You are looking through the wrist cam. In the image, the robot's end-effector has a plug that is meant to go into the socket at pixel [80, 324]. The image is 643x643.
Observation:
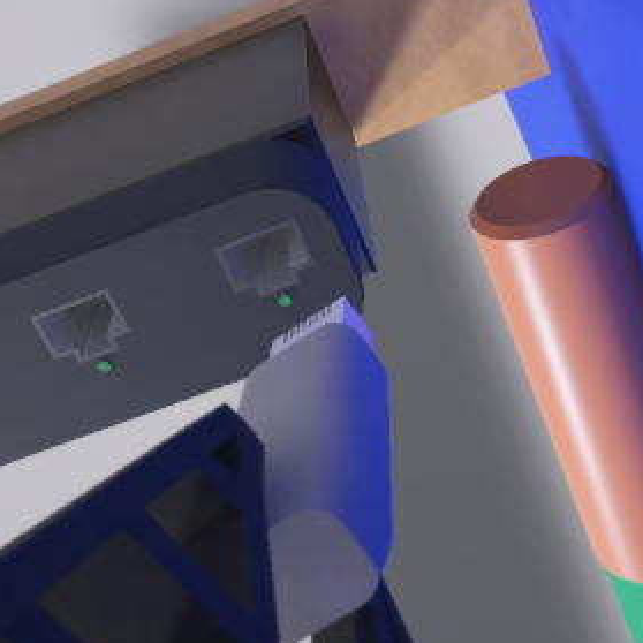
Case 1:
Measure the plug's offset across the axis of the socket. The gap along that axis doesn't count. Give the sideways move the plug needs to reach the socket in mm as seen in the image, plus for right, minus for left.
-35 mm

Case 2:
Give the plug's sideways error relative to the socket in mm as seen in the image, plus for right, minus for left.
+35 mm

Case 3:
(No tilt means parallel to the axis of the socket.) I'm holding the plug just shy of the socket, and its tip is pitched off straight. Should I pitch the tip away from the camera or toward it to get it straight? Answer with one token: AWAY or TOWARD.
TOWARD

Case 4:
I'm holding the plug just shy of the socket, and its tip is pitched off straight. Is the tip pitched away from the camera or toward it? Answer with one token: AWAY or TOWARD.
AWAY

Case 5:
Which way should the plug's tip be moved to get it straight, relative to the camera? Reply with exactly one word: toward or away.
toward

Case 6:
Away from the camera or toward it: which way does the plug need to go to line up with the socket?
away

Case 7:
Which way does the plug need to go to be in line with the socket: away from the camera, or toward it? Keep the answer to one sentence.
It needs to go away from the camera.

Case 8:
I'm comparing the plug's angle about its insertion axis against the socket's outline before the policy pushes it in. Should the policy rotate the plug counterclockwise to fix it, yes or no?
No.

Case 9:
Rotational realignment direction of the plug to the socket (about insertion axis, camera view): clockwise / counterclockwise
clockwise

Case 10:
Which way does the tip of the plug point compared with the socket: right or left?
Right

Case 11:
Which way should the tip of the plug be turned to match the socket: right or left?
Left
